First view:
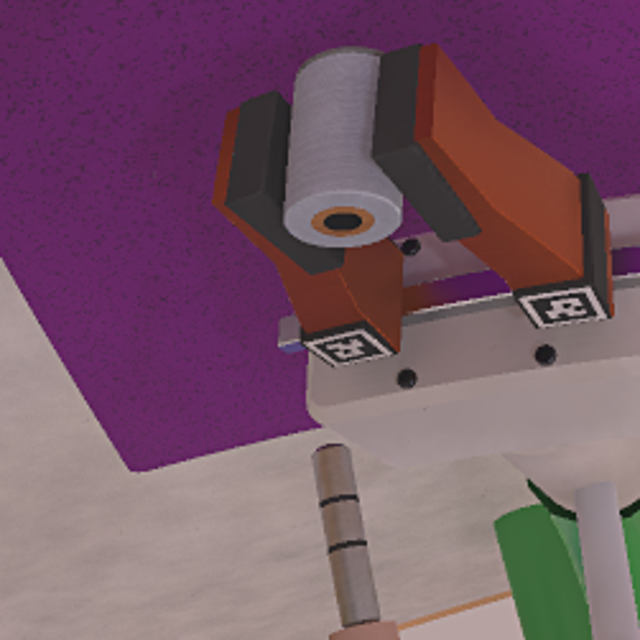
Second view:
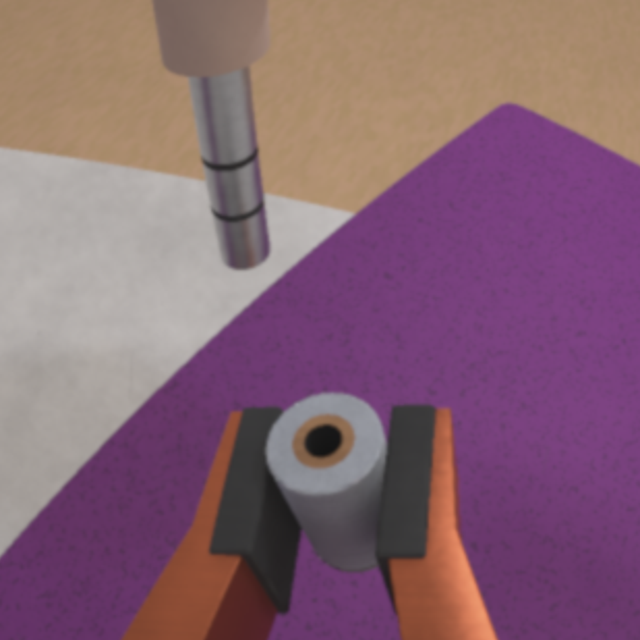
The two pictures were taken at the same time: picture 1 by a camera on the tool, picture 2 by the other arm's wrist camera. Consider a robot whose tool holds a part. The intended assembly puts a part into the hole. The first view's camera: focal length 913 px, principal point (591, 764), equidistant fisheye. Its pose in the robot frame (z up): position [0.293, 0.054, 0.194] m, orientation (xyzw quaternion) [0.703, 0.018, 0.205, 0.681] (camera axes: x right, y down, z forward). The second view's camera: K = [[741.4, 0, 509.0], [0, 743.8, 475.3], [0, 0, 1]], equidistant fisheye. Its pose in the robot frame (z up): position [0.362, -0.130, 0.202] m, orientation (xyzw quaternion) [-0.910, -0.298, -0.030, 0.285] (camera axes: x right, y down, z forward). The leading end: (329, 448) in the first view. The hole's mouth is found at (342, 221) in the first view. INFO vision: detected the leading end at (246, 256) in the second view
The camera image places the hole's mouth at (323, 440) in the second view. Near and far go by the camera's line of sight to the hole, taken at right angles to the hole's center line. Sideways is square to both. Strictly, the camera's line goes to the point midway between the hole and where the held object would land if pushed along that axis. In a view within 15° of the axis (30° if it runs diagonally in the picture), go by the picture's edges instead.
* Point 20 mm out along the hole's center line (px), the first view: (340, 324)
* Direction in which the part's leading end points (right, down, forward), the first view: [-0.20, -0.98, -0.08]
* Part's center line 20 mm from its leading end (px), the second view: (226, 128)
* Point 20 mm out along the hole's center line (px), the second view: (295, 366)
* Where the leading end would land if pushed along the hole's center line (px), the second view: (314, 438)
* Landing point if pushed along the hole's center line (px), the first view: (333, 222)
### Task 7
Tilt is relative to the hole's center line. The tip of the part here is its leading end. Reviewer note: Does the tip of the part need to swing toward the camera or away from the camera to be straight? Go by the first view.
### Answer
The tip needs to swing 2° toward the camera.
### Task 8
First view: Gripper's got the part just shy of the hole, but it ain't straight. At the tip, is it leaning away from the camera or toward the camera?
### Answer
Away
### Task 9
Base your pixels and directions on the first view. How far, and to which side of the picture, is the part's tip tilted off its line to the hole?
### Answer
8° to the left
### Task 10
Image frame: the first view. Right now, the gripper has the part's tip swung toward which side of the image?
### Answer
Left
